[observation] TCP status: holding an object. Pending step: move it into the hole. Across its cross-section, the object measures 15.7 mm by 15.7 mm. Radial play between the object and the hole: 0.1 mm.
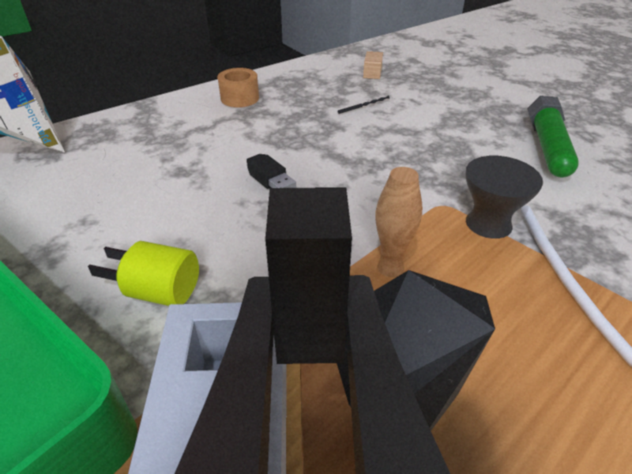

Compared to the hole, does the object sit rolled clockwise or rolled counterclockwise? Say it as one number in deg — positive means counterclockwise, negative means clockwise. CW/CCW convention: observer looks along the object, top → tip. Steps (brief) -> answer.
Across its tip, its midline runs from (277, 336) to (341, 335)
Matched to the hole, that would run from (277, 337) to (341, 335)
So it's rolled about 1° clockwise
Final answer: -1
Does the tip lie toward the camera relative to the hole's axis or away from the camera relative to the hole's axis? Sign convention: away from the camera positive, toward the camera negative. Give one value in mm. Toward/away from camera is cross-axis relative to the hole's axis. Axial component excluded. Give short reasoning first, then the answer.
Tip at (309, 336), hole at (219, 343)
Gap along the axis ≈ 8.7 mm
Pushed straight in, it lands at (310, 356)
Its miss has a component of 27.0 px toward the camera
Scale that way ≈ 3.18 px/mm
Offset = 27.0 / 3.18 = 8.5 mm
Final answer: -8.5
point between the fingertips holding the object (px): (309, 280)
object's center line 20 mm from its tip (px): (309, 280)
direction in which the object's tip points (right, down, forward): [0.00, 0.75, 0.66]
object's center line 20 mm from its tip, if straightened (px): (309, 280)
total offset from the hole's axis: 24.4 mm
